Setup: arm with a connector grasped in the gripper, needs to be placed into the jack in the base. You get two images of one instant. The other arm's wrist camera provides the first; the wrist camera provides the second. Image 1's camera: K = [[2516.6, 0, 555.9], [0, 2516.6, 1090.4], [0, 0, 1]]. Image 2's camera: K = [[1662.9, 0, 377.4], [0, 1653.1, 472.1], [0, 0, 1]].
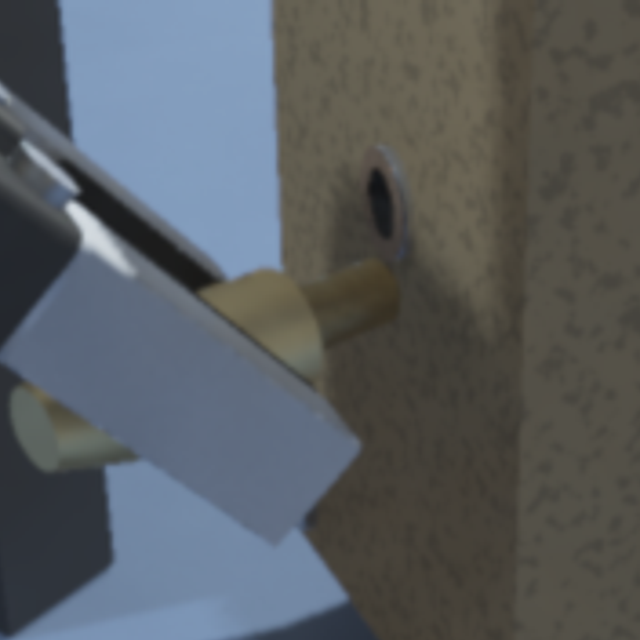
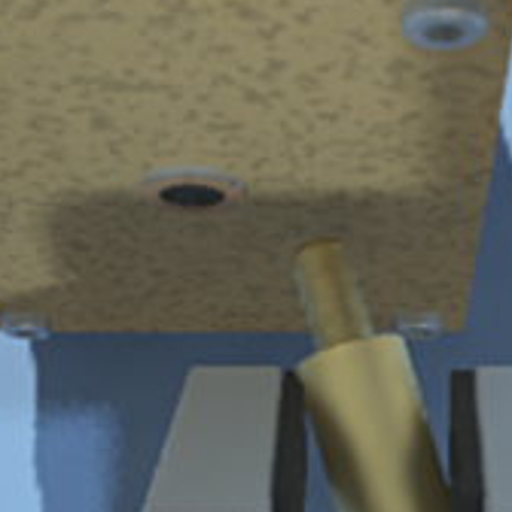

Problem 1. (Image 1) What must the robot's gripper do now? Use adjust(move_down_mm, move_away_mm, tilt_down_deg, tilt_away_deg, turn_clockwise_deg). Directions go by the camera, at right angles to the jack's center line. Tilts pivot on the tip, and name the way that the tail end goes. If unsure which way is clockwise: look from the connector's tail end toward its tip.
adjust(-6.8, 9.3, -9, 14, 0)
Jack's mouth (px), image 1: (381, 204)
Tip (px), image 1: (386, 287)
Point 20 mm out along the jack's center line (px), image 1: (164, 240)
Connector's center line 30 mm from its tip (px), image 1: (93, 406)
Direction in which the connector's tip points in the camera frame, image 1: [0.74, -0.47, 0.48]
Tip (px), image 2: (315, 245)
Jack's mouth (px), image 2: (192, 195)
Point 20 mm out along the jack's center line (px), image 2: (187, 405)
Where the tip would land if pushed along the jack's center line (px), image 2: (316, 202)
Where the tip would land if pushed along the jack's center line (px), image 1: (432, 279)
